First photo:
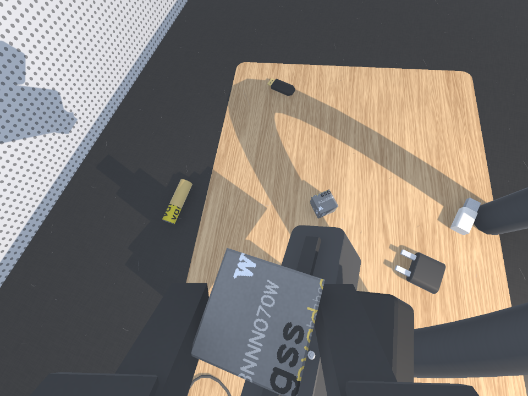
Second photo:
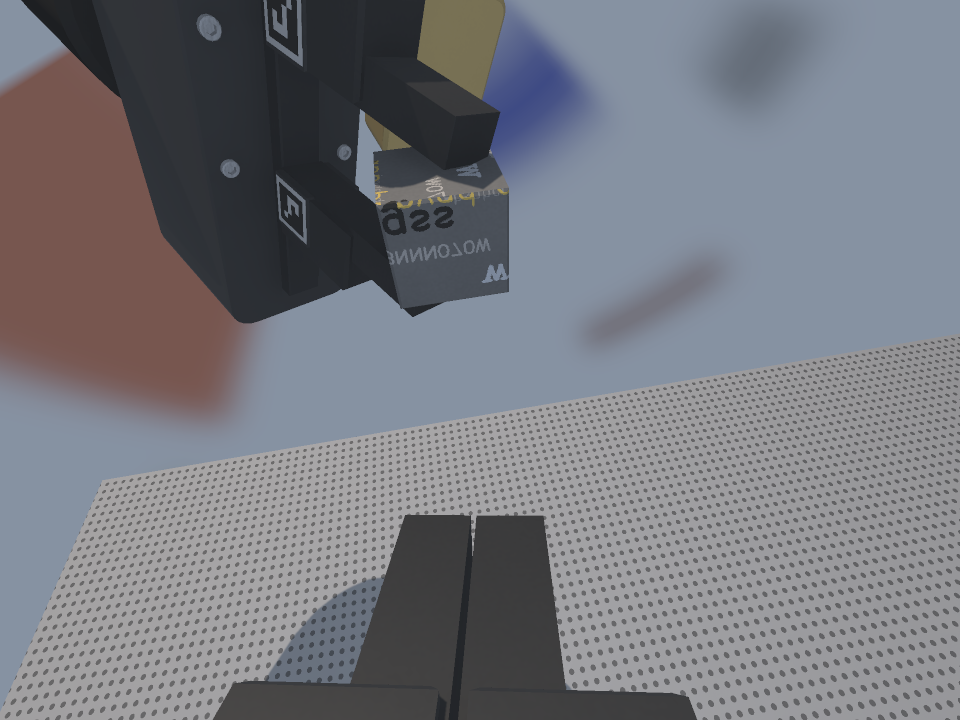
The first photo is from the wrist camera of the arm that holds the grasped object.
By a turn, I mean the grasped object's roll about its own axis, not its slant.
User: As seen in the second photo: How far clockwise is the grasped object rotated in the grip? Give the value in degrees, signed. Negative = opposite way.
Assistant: -18

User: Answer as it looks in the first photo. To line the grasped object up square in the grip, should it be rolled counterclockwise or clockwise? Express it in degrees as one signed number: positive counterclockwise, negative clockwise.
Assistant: 18

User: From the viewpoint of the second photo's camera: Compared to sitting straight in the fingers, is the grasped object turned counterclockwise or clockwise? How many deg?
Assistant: Counterclockwise, 18°
